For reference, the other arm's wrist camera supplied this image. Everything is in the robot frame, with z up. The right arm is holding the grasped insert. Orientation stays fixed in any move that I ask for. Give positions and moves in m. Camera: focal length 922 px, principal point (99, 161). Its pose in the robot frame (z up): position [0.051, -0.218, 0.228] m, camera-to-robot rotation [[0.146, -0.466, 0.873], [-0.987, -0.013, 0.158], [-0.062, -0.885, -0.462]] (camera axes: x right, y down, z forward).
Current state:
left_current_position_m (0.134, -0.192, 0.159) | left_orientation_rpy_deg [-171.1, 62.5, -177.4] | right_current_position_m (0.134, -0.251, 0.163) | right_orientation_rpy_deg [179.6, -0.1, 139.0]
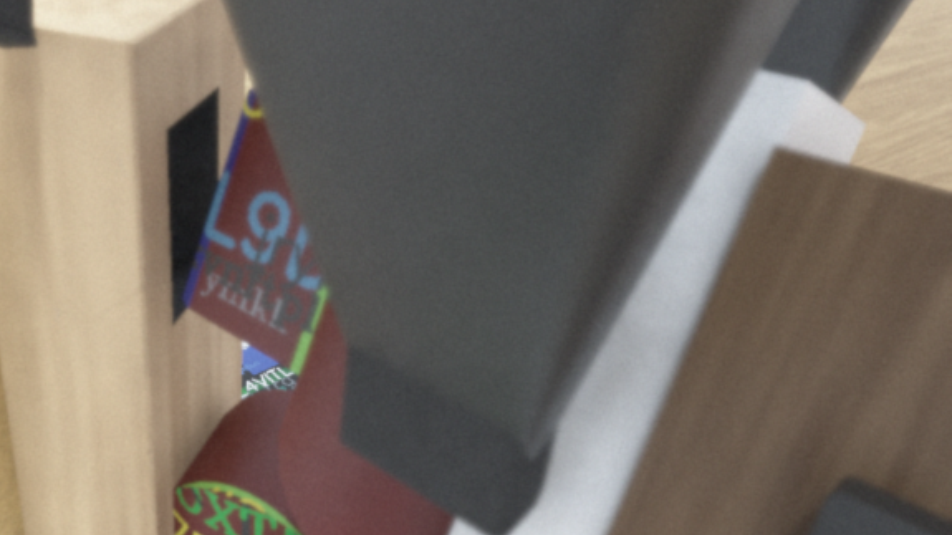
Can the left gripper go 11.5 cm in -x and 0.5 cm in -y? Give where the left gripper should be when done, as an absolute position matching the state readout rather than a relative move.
(0.019, -0.197, 0.159)
